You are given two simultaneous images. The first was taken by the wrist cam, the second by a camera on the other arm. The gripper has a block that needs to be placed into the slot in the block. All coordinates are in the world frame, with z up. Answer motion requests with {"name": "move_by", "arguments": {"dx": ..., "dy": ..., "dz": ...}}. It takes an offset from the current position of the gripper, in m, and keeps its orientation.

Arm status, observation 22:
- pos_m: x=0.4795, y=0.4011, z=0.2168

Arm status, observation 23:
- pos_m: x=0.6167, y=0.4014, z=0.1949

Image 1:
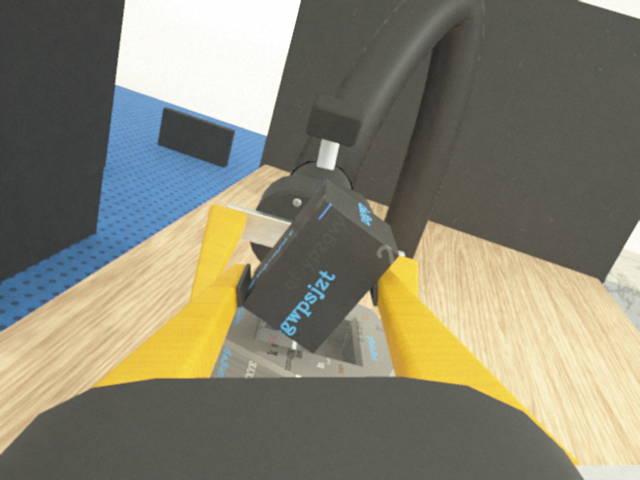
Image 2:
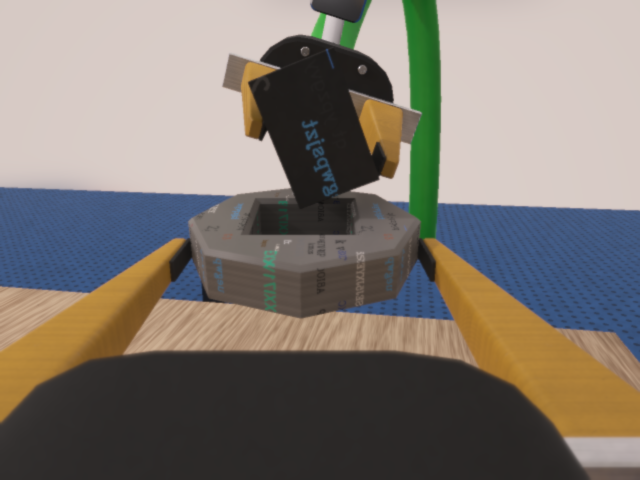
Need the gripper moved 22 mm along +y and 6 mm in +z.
{"name": "move_by", "arguments": {"dx": 0.0000, "dy": 0.0220, "dz": 0.0060}}

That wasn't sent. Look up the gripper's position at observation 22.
x=0.4795, y=0.4011, z=0.2168
